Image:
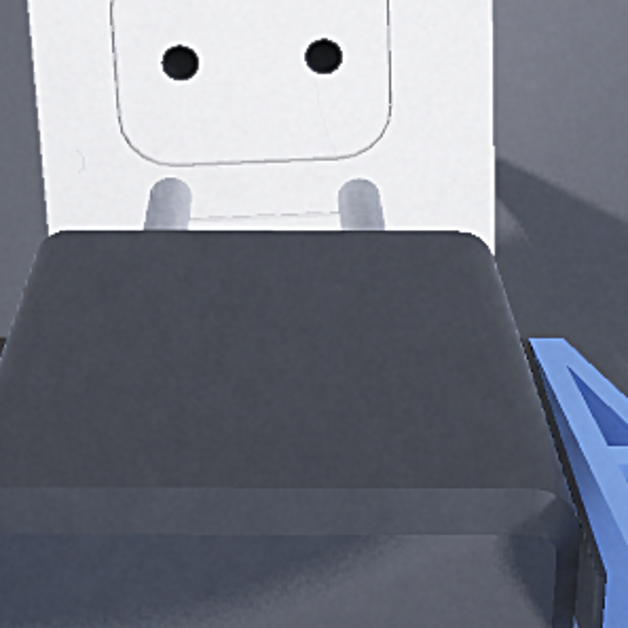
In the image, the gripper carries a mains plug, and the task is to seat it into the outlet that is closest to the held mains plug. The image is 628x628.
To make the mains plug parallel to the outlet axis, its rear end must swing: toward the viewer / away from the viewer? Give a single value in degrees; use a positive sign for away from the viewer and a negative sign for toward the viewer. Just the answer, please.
-2

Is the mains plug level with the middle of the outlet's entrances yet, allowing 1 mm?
no
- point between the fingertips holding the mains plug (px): (263, 375)

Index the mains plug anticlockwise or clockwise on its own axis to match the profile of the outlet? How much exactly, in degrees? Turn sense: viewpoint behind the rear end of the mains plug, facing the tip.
anticlockwise, 3°

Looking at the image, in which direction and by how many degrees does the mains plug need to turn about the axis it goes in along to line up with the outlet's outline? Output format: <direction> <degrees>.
counterclockwise 3

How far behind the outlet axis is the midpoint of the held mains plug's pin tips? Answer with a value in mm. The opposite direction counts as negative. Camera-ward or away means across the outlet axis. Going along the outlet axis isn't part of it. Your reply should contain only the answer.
-0.5
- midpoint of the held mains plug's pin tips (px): (264, 195)
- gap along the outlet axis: 44.0 mm
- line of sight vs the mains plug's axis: 26°
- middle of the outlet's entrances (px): (252, 59)
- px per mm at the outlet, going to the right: 7.5
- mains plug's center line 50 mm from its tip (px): (263, 530)
